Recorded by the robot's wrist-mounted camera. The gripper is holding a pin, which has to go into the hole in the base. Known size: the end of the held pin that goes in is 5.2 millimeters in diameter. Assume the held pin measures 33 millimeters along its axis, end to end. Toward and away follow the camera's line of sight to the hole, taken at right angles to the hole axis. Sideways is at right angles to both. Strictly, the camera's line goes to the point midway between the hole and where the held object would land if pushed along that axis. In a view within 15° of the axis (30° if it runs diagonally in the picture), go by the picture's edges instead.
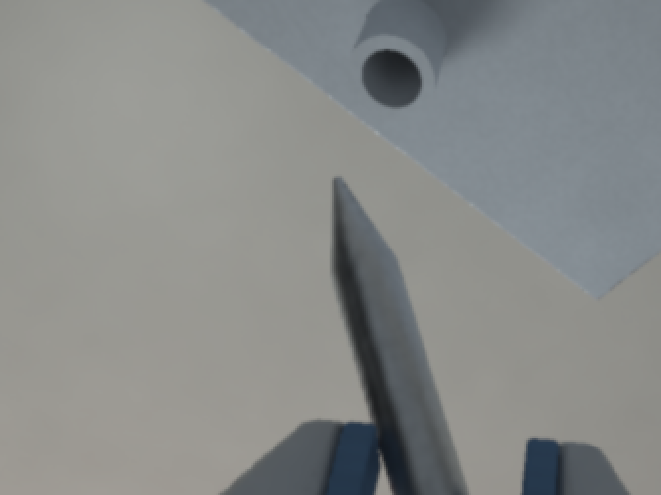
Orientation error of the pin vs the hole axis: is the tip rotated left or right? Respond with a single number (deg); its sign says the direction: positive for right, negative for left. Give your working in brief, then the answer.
Tip at [337, 179]
20 mm back along its center line: [409, 421]
If it were straight, that would be at [268, 367]
The difference has a component of 157.0 px right
At about 15.43 px/mm, that's 157.0 / 15.43 = 10.2 mm
Its back end leans asin(10.2 / 20) = 31° that way, so its tip points left
=> -31
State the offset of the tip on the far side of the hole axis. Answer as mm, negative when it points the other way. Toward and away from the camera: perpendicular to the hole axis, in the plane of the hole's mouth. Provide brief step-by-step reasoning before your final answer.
Tip at [337, 179], hole at [391, 79]
Gap along the axis ≈ 17.3 mm
Pushed straight in, it lands at [378, 71]
Its miss has a component of 1.9 px toward the camera
Scale that way ≈ 10.11 px/mm
Offset = 1.9 / 10.11 = 0.2 mm
=> -0.2
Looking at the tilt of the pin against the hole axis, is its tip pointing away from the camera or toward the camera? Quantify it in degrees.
Toward, 16°
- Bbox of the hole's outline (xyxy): [361, 50, 421, 107]
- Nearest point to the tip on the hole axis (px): [354, 188]
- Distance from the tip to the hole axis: 1.4 mm
